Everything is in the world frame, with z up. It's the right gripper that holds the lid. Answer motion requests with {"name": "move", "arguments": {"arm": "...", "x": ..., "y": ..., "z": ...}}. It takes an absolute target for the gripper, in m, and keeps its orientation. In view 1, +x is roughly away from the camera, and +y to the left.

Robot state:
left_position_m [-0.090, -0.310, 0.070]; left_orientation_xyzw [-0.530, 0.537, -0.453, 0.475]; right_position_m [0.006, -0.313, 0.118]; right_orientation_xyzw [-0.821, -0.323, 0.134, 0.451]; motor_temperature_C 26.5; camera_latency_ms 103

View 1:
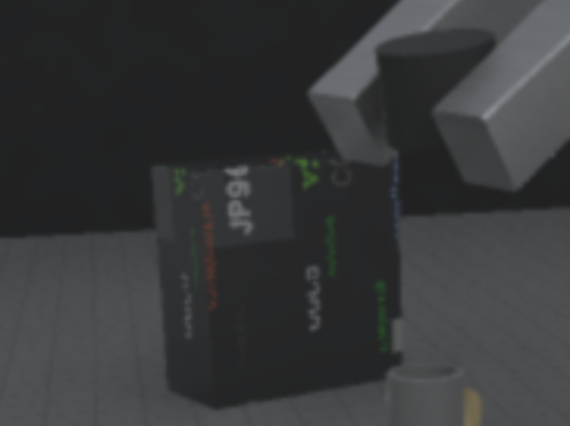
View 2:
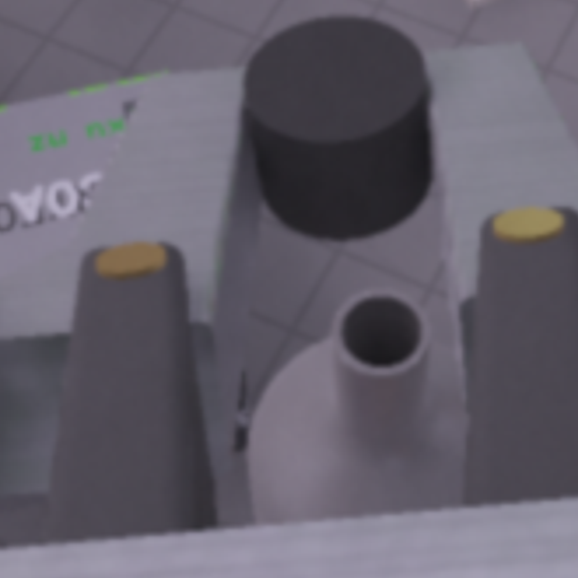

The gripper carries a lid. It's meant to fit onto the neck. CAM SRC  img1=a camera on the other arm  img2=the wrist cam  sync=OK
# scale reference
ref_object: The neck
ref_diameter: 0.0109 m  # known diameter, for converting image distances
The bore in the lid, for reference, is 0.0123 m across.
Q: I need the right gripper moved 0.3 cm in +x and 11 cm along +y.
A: {"name": "move", "arguments": {"arm": "right", "x": 0.009, "y": -0.203, "z": 0.118}}
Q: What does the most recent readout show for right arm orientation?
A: [-0.821, -0.323, 0.134, 0.451]
